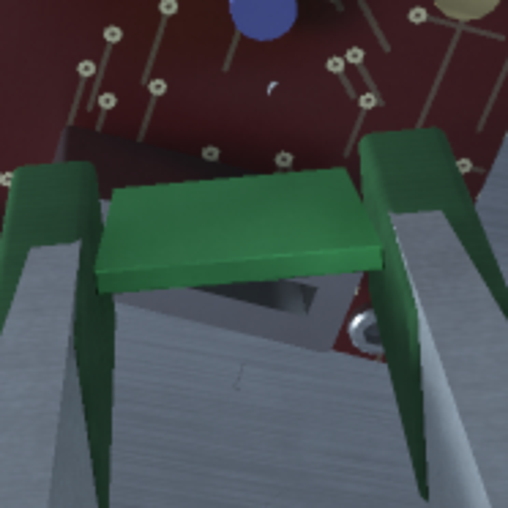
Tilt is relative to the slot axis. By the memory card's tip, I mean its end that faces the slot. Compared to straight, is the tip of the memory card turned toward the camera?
No

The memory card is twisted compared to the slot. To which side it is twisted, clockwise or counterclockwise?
Counterclockwise

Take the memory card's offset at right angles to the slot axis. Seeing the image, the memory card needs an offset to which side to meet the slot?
The left

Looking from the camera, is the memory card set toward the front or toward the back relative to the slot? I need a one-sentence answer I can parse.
It is set toward the front.

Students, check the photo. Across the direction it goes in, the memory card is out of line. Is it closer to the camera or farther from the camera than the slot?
Closer

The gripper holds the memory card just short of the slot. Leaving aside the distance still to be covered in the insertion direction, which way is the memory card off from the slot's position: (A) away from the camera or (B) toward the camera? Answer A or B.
B
